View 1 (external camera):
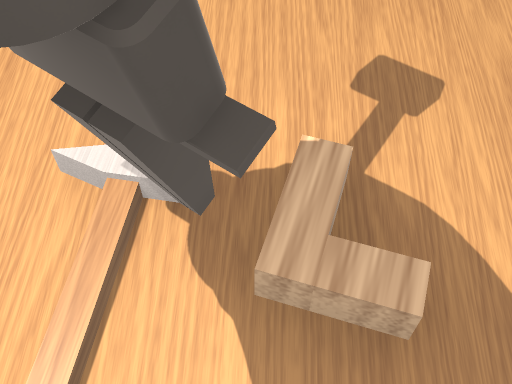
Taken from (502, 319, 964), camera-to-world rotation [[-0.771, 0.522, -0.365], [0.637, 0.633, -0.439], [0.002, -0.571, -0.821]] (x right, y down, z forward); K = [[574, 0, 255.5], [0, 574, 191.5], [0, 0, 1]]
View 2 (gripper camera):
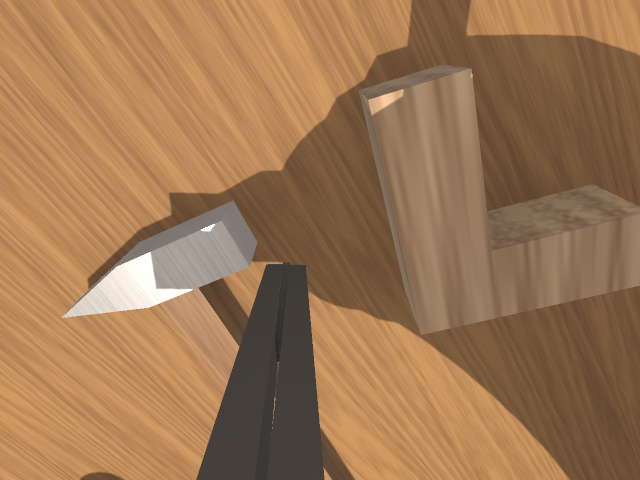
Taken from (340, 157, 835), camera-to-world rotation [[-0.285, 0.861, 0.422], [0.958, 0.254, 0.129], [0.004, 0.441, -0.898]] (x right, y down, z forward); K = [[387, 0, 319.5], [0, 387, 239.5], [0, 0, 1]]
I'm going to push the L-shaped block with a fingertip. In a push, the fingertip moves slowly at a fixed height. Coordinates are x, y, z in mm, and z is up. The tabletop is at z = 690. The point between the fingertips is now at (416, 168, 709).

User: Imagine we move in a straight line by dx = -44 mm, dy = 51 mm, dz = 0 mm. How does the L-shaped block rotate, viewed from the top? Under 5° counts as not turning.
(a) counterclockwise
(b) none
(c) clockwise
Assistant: c

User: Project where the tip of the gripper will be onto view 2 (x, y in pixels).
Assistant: (460, 204)

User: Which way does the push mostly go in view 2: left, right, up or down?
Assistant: right

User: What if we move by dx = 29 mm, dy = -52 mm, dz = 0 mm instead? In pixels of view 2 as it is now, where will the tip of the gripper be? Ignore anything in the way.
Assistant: (140, 302)

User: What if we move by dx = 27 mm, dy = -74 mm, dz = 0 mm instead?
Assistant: (81, 284)
